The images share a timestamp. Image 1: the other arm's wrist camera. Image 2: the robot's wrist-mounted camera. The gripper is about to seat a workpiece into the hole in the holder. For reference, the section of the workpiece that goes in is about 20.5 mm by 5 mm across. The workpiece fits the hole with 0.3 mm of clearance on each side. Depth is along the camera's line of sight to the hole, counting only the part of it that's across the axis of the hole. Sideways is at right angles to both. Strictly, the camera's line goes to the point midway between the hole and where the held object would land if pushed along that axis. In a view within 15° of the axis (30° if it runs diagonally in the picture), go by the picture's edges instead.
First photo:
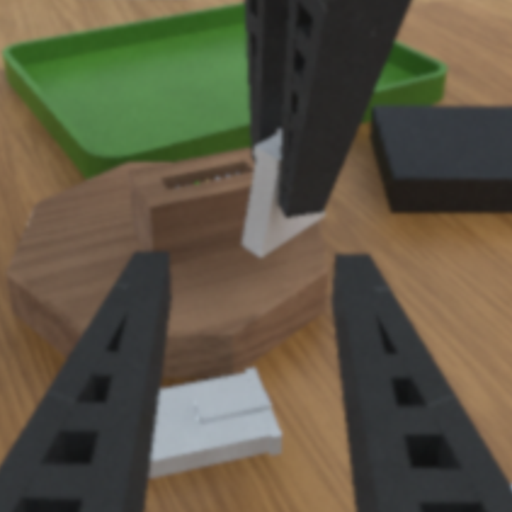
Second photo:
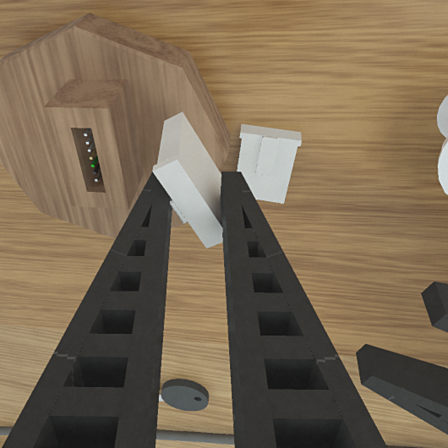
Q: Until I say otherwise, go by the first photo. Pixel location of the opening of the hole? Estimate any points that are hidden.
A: (207, 174)
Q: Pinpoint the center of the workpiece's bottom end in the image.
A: (284, 230)
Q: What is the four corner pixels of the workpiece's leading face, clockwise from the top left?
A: (241, 245), (305, 205), (324, 217), (260, 259)
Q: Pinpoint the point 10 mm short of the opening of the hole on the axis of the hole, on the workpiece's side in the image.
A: (206, 135)
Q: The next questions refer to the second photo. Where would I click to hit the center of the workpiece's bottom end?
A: (194, 148)
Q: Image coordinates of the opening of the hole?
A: (89, 161)
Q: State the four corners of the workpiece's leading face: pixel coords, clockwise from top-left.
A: (164, 120), (182, 111), (222, 175), (205, 183)
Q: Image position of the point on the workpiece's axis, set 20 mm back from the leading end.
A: (193, 195)
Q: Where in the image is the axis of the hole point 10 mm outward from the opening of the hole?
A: (74, 185)
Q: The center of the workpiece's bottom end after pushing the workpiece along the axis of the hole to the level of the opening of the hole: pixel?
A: (194, 147)
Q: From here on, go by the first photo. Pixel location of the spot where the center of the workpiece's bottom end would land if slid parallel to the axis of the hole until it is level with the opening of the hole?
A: (284, 233)
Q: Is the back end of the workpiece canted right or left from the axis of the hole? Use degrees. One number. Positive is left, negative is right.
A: -8
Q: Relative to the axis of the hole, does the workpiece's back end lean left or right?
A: right
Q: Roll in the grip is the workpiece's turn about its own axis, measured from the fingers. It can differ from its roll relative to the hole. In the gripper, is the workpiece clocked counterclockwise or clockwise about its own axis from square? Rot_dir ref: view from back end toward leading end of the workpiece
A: counterclockwise
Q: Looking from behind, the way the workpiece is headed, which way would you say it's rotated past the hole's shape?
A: Counterclockwise.
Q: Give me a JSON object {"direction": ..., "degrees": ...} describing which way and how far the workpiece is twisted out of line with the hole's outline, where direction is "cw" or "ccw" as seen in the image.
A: {"direction": "ccw", "degrees": 26}
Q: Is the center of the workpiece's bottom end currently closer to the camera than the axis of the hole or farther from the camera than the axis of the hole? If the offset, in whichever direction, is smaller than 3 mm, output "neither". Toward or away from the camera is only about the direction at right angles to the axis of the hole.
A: closer
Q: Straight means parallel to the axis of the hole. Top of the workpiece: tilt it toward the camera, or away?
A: Away
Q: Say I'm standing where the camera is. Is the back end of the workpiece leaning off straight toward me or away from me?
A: Toward
